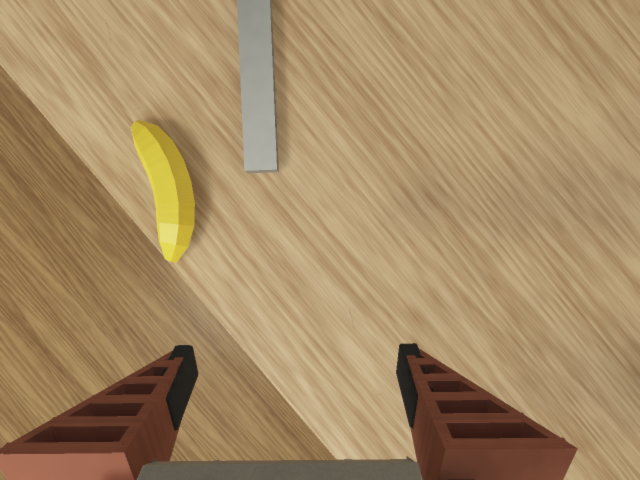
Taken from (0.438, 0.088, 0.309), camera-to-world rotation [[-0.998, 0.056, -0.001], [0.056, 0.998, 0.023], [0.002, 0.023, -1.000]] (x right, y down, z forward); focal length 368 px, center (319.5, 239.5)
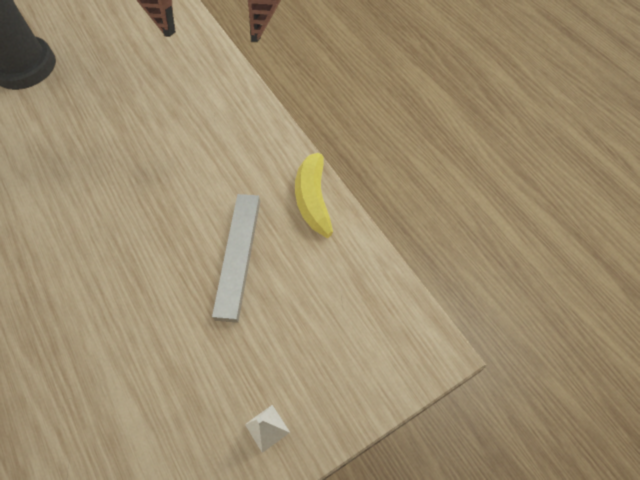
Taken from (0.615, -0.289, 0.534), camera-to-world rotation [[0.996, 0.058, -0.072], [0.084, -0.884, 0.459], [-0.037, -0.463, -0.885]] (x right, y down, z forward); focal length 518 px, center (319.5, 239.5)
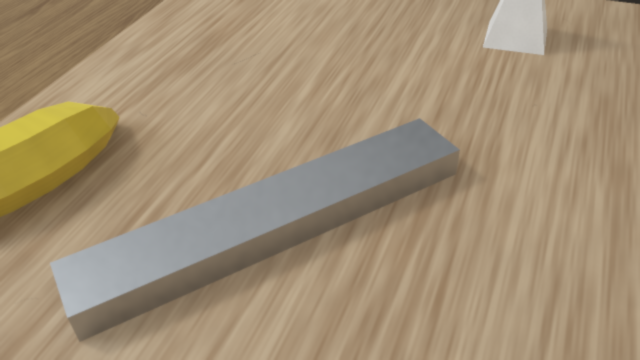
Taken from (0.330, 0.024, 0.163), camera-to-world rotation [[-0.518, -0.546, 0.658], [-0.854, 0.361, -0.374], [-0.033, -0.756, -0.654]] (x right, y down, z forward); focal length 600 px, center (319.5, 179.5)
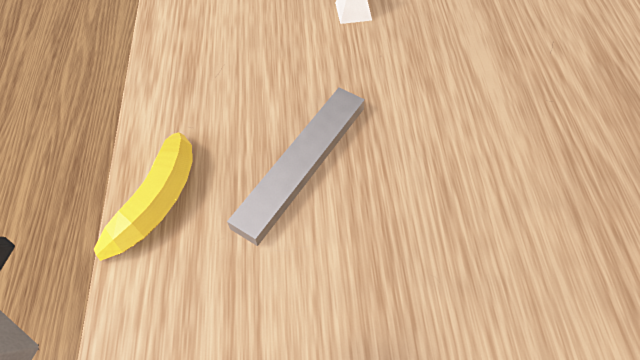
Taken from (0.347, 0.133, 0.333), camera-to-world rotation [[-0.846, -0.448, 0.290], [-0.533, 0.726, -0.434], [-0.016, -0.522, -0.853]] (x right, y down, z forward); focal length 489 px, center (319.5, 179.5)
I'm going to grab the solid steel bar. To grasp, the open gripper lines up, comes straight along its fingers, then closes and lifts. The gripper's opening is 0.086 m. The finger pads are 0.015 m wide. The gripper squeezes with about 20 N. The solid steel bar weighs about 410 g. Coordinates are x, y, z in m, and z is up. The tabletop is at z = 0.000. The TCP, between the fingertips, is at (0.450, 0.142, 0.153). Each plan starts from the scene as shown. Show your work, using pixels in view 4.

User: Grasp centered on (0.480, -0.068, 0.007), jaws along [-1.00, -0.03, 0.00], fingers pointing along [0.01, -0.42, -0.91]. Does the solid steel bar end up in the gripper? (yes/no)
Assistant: Open fingertips: (275, 116) and (365, 157)
Their height above the table: 0.007 m
Way in: clear.
The fingers overlap it by 0.009 m from their tips.
Width at the pads: 0.026 m
Once gripped, the pads press on it head-on.
Weight: about 410 g
Center of mass: (301, 160)
The pads can hold that.
Answer: yes

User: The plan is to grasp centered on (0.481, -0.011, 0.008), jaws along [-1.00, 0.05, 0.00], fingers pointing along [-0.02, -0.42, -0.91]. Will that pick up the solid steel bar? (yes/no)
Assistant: Open fingertips: (236, 160) and (324, 214)
Their height above the table: 0.008 m
Way in: clear.
The fingers overlap it by 0.009 m from their tips.
Width at the pads: 0.026 m
Once gripped, the pads press on it head-on.
Weight: about 410 g
Center of mass: (301, 160)
The pads can hold that.
Answer: yes

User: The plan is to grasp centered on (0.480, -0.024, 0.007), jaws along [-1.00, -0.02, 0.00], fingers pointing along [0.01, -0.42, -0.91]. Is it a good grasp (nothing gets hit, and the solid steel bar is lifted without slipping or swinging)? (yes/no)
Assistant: Open fingertips: (245, 152) and (336, 199)
Their height above the table: 0.007 m
Way in: clear.
The fingers overlap it by 0.010 m from their tips.
Width at the pads: 0.026 m
Once gripped, the pads press on it head-on.
Weight: about 410 g
Center of mass: (301, 160)
The pads can hold that.
Answer: yes
